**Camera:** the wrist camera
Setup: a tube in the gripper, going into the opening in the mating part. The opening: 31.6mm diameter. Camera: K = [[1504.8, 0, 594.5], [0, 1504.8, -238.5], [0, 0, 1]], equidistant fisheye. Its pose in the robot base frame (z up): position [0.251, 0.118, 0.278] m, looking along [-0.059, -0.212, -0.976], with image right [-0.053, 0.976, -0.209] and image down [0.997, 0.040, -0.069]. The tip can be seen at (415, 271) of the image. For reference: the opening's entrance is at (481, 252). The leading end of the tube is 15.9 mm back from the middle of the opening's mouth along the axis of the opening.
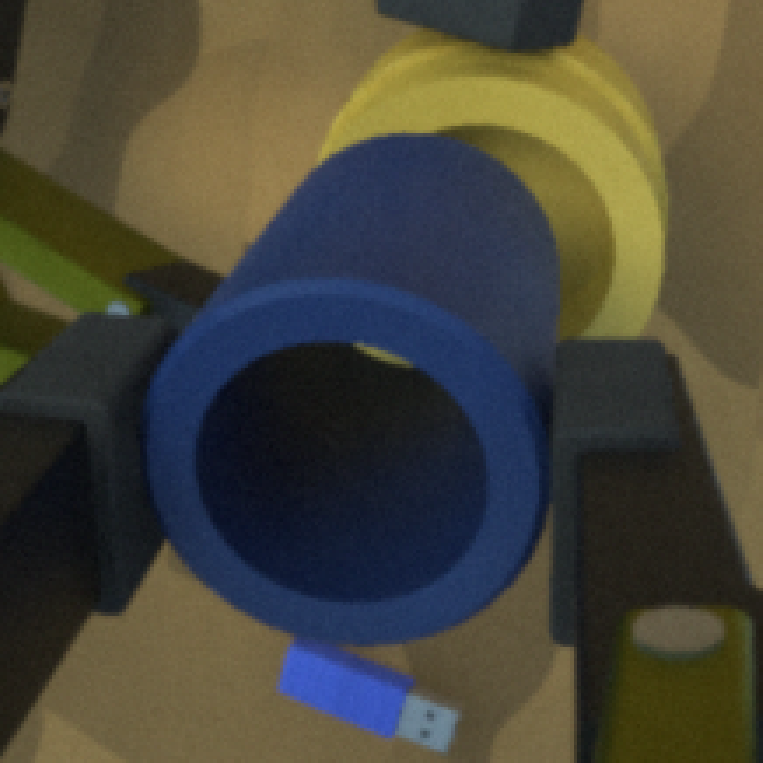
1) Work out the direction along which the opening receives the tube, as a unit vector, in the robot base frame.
[-0.06, -0.22, -0.97]
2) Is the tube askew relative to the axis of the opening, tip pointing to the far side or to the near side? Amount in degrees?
Far side, 2 degrees
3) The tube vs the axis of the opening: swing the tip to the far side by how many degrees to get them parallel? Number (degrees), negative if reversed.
-2
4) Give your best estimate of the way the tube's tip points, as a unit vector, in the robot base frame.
[-0.02, -0.22, -0.98]
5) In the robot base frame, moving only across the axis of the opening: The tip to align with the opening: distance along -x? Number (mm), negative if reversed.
-3
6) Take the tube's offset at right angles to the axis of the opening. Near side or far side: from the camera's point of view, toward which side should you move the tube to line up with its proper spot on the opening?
Far side
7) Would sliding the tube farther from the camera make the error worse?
No
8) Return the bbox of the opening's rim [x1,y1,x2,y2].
[349, 124, 614, 372]
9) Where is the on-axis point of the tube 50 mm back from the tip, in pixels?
(346, 458)
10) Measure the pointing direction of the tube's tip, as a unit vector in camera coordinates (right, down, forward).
[-0.01, 0.04, 1.00]
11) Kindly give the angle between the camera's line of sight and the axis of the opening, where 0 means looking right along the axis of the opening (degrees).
19 degrees
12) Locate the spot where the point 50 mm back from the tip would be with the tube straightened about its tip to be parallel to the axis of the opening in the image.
(347, 483)
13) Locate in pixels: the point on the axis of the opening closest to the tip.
(472, 298)
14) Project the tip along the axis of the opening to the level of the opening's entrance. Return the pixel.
(429, 227)
